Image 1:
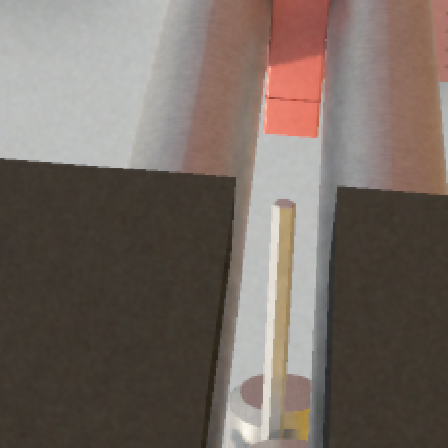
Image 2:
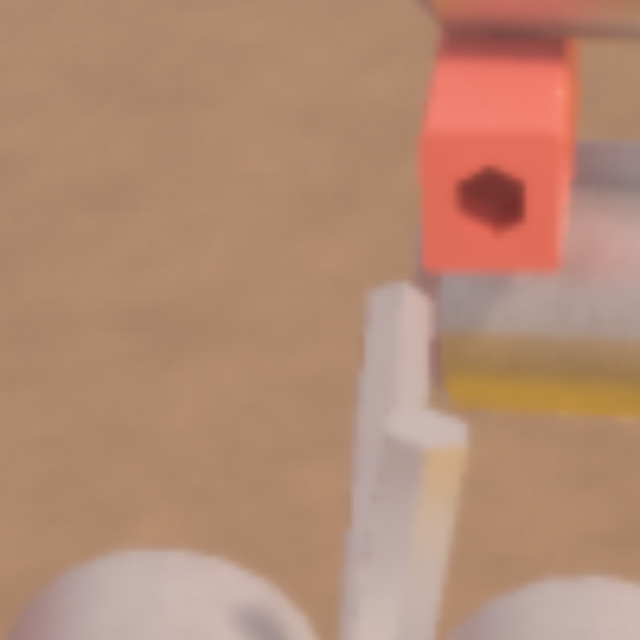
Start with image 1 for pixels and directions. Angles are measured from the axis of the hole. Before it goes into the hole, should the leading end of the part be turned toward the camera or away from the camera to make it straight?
toward
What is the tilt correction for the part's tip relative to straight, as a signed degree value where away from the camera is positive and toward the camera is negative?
-3°
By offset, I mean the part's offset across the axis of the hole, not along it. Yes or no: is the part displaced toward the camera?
No
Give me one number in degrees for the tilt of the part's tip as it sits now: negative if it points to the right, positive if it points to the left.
+2°
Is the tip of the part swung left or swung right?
It's swung left.
